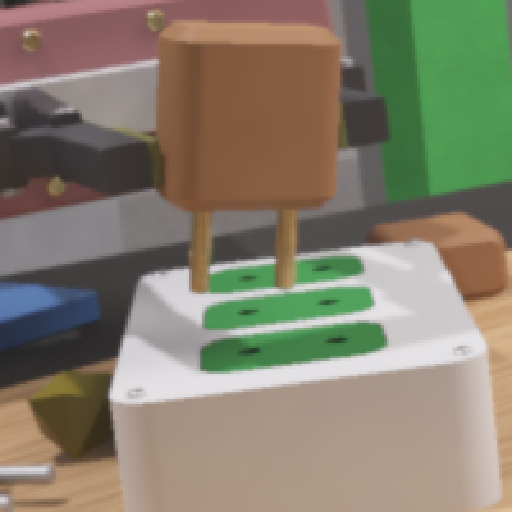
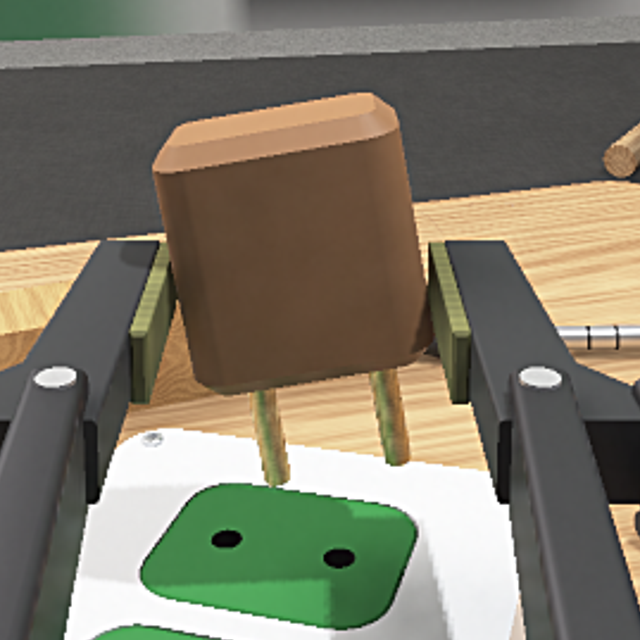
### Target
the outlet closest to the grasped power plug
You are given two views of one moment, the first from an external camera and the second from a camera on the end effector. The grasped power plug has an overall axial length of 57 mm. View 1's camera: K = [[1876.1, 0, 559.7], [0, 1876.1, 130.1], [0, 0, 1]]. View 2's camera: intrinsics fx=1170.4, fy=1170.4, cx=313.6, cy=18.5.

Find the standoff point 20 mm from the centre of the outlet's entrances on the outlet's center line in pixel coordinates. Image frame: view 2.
(277, 432)

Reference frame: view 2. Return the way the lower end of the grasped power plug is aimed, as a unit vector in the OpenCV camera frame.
[0.18, 0.98, 0.13]

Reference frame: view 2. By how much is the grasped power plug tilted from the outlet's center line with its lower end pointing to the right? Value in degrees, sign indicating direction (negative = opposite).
8

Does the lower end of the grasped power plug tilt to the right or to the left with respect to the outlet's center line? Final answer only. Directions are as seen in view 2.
Right

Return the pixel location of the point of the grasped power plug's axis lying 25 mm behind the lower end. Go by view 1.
(246, 175)

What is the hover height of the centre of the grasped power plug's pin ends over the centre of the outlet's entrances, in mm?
13.9

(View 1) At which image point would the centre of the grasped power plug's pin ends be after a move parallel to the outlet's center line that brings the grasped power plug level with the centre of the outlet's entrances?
(249, 353)

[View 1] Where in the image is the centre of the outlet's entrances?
(293, 346)

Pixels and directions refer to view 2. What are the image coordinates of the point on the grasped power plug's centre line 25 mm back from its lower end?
(310, 320)

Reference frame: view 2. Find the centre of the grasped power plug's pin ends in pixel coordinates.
(338, 471)

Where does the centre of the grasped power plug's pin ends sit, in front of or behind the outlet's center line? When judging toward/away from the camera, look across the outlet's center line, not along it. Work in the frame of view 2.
In front

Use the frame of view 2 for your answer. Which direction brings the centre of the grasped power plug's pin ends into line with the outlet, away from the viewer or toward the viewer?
Away

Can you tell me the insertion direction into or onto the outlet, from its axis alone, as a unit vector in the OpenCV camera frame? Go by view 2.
[0.03, 0.99, 0.17]

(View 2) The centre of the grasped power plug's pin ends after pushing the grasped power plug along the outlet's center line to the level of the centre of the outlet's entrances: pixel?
(341, 552)

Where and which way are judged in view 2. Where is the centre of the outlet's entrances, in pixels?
(282, 548)

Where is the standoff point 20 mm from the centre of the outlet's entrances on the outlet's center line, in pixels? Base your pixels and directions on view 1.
(282, 256)

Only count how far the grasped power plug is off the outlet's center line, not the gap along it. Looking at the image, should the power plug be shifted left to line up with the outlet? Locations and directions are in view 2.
Yes

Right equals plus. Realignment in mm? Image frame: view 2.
-9.3 mm

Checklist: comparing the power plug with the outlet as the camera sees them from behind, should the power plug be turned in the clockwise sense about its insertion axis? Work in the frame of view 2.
Yes

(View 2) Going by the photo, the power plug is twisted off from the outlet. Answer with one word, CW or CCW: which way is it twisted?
CCW

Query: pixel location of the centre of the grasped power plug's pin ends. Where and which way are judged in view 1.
(242, 290)

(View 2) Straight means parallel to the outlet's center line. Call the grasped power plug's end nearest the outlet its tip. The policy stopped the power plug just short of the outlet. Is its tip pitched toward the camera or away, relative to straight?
Its tip is pitched toward the camera.

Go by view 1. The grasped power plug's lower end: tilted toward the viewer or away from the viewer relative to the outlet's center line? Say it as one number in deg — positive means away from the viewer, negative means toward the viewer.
-1

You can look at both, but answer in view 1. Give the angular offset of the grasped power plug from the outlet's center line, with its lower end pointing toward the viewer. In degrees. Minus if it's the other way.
1
